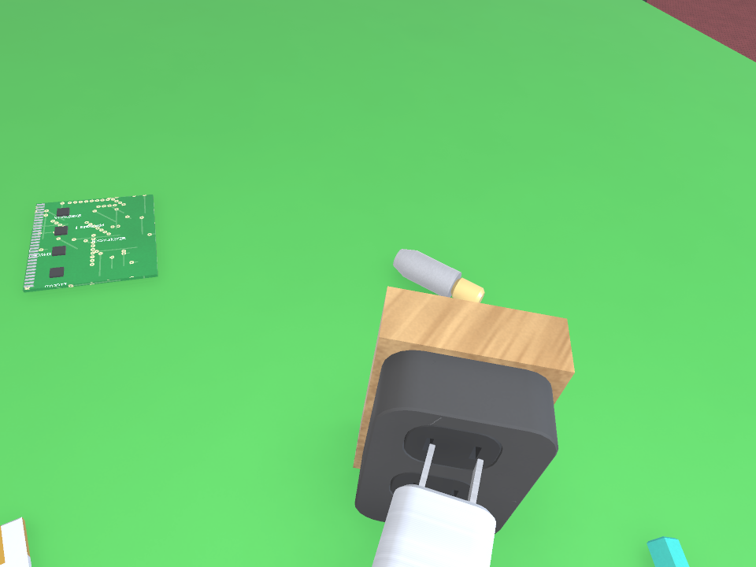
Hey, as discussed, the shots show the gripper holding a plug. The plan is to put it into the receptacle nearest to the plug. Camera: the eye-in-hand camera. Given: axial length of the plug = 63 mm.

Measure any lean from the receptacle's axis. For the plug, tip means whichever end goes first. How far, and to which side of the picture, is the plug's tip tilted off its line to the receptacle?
9° to the right
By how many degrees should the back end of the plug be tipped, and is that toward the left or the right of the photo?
9°, toward the right.
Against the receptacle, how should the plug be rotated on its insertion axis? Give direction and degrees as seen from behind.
Clockwise 3°
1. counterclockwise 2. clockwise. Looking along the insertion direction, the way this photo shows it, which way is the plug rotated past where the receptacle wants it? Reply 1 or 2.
1
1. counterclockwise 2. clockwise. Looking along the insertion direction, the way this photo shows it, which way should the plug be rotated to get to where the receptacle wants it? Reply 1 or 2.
2
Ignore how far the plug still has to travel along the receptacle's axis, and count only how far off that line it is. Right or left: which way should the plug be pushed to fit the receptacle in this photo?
It should be pushed to the left.
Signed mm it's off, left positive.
-0.9 mm
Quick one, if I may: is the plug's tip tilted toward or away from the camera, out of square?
Away
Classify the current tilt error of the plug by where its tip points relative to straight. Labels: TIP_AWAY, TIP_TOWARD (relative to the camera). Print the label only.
TIP_AWAY
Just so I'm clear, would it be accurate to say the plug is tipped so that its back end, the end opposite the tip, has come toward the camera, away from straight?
Yes
